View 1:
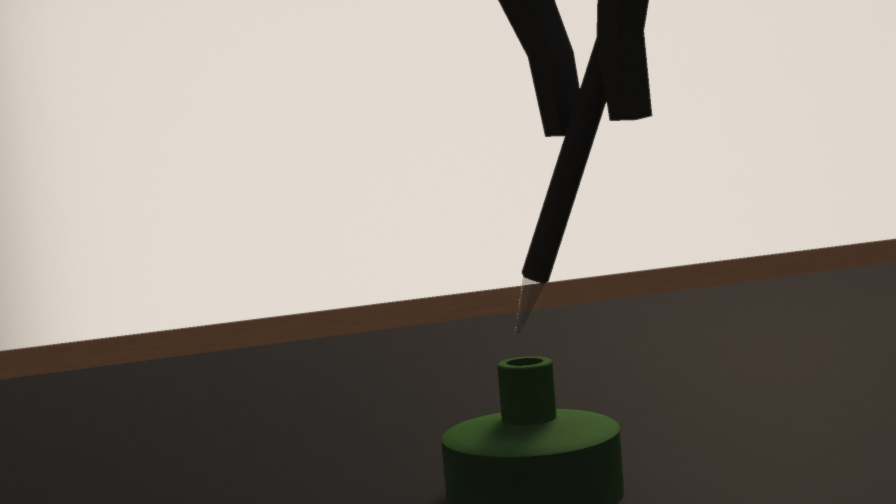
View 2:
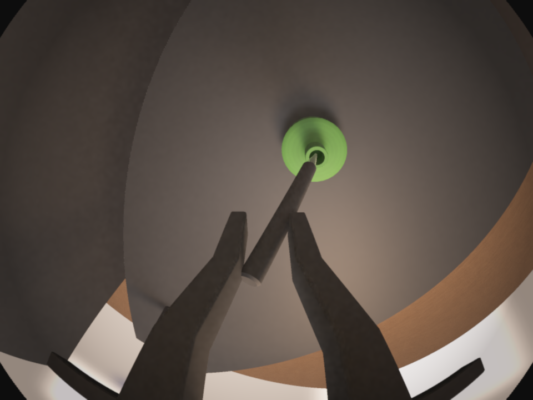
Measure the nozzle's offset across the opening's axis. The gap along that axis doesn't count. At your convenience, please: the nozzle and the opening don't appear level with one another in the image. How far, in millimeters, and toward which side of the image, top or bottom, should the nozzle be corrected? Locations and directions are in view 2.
Toward the bottom, 5.0 mm
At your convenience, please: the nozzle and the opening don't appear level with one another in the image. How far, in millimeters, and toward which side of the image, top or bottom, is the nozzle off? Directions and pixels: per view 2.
Toward the top, 5.0 mm
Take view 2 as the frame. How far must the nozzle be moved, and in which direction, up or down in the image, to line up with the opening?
5.0 mm down
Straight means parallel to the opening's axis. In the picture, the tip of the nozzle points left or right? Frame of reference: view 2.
right
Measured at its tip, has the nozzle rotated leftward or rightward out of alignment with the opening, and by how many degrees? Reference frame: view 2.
Rightward, 16.0°
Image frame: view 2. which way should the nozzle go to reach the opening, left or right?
right
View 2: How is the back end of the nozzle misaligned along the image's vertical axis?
Tilted down
